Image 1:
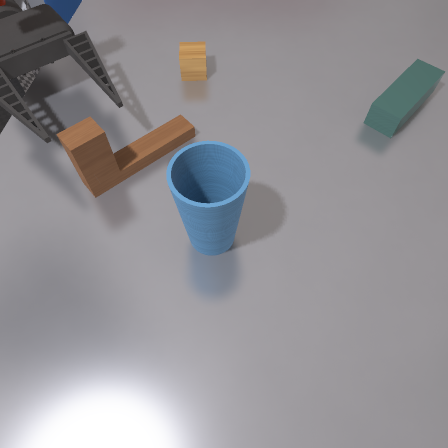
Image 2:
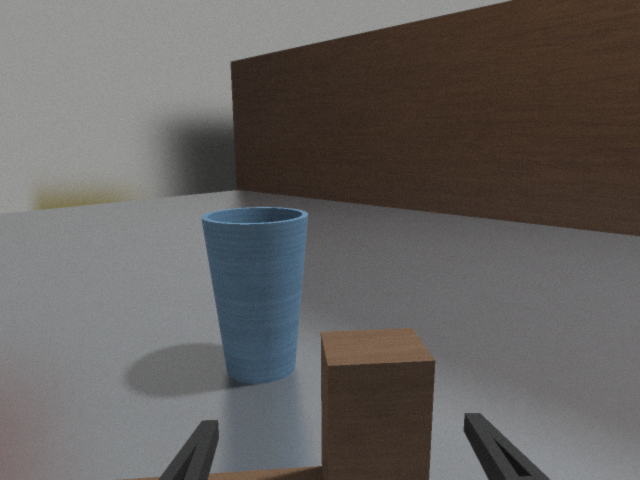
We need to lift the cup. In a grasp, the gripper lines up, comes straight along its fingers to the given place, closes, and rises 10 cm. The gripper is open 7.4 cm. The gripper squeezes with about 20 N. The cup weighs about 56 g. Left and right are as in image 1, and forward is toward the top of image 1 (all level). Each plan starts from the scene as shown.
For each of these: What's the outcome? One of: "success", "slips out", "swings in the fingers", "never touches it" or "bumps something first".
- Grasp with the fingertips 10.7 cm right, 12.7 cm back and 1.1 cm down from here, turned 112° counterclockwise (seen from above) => never touches it
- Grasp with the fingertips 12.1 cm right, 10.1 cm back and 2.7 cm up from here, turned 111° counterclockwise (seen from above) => success
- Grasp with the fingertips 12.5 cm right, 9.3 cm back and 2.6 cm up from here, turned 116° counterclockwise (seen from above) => success
